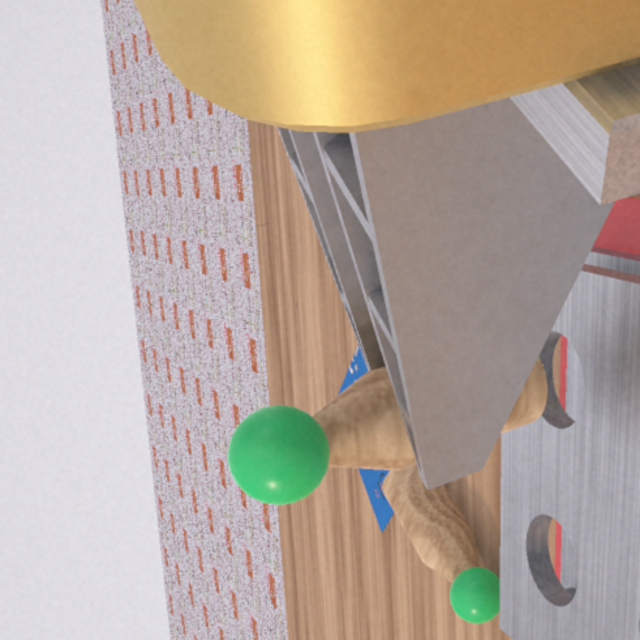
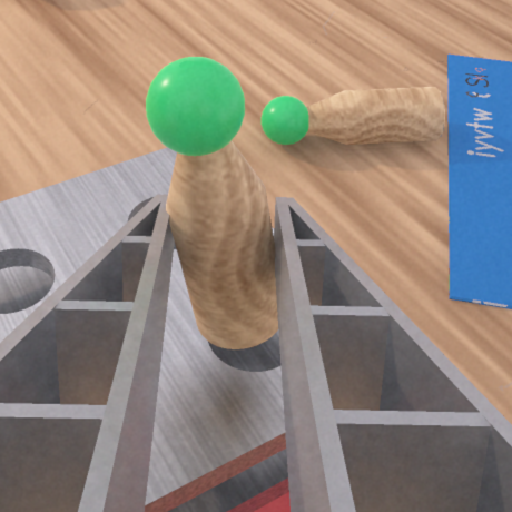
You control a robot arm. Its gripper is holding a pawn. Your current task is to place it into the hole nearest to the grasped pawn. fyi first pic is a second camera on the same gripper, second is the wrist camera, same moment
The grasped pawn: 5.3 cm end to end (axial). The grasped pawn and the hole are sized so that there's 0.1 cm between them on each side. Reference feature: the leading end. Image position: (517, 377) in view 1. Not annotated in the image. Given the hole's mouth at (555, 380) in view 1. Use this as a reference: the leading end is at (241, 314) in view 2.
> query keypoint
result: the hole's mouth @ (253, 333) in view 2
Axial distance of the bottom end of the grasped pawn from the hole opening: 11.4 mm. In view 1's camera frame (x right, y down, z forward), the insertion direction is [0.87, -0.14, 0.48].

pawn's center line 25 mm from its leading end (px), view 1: (397, 416)
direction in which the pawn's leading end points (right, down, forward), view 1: [0.78, -0.26, 0.57]
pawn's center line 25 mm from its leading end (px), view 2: (218, 211)
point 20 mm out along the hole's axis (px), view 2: (258, 259)
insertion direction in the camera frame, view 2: [-0.02, 0.79, 0.61]
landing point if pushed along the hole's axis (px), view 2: (239, 355)
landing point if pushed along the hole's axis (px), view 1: (572, 369)

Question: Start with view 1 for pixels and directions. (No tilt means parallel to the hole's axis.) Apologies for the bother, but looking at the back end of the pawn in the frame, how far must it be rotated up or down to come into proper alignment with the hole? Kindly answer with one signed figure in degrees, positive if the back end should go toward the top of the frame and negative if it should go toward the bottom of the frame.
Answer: +7.6°

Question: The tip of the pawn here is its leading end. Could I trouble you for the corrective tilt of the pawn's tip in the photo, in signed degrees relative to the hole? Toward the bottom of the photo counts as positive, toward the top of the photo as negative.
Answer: +7.6°

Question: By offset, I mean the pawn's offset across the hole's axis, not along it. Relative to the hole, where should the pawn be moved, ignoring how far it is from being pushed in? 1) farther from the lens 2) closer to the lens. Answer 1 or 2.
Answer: 1

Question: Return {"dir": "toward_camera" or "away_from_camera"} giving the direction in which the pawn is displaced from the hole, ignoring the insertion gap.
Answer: {"dir": "toward_camera"}

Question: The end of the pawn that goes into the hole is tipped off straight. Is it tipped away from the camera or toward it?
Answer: away

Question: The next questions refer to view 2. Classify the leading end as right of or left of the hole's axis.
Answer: left

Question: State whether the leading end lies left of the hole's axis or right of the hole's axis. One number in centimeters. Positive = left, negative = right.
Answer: 0.25
